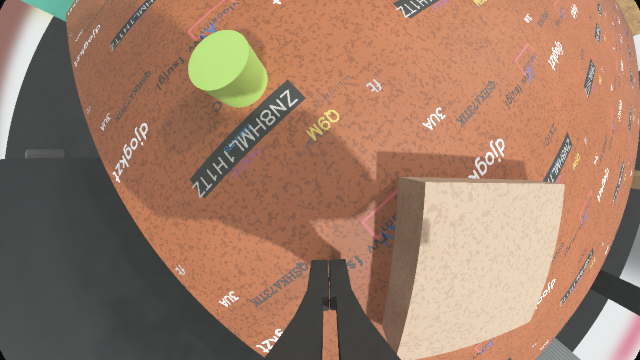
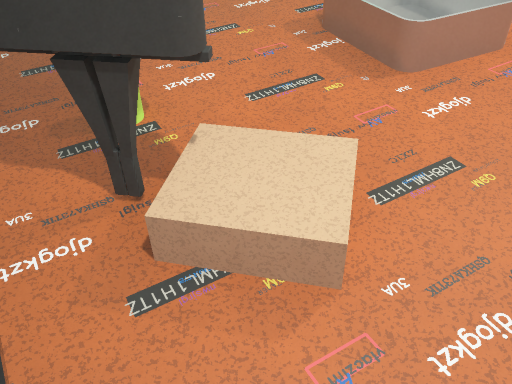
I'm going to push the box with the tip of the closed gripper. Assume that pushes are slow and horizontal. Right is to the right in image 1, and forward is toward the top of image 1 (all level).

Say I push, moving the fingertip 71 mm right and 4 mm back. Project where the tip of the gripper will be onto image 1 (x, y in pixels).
(445, 263)

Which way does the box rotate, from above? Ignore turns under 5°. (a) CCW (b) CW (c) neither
c
